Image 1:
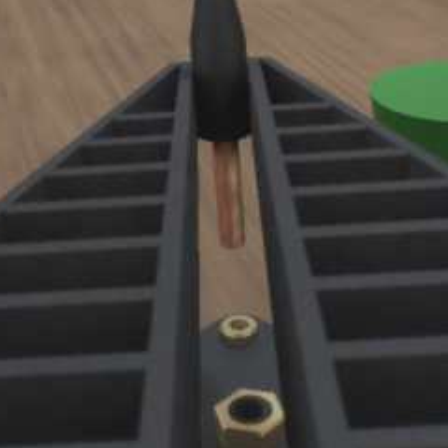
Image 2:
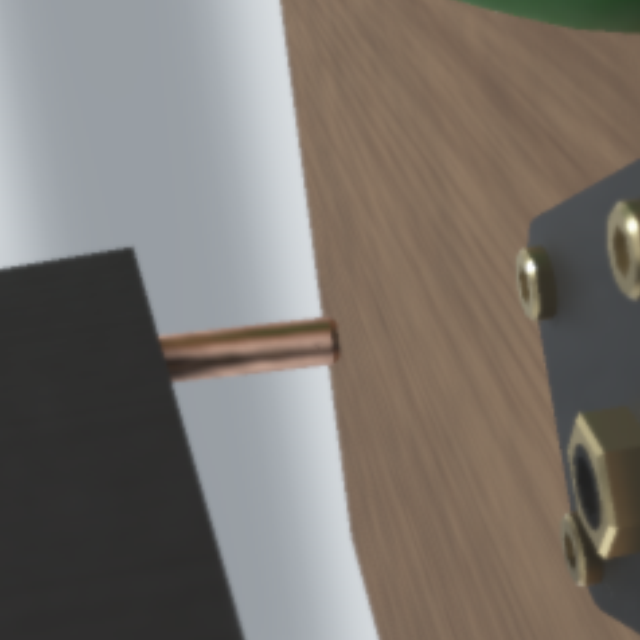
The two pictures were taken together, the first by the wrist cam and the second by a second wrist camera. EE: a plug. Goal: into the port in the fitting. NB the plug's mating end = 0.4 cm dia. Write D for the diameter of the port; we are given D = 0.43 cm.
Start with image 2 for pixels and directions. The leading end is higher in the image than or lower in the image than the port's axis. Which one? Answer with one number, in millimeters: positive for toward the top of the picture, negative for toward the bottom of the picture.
14.1

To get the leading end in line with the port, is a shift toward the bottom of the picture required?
Yes

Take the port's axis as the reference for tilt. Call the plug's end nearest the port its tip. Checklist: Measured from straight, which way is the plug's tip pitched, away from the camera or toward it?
The tip is pitched 4° toward the camera.

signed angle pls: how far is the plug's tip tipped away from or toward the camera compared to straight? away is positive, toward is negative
-4°

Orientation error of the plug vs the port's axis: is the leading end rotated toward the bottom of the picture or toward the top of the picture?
Down

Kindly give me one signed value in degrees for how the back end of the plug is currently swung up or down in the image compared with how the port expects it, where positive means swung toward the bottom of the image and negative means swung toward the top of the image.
-3°

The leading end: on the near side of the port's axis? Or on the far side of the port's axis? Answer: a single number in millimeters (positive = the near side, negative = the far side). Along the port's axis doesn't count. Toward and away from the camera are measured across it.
-15.0

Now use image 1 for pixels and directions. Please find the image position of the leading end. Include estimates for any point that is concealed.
x=232, y=245

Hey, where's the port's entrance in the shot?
x=250, y=409

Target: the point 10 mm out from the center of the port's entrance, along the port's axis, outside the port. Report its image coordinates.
x=246, y=349

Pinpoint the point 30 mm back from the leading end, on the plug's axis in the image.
x=218, y=54

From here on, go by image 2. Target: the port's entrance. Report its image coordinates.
x=587, y=486

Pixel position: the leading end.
x=338, y=339

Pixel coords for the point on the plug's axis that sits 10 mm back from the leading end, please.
x=218, y=353

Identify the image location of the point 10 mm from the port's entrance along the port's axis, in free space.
x=448, y=510

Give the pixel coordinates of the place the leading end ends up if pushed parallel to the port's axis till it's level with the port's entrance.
x=510, y=310

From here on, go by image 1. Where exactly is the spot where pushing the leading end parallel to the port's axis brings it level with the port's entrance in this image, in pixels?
x=237, y=324

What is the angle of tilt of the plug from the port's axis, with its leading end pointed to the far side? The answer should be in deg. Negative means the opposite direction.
-5

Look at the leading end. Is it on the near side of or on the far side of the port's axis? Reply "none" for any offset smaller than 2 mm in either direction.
Far side
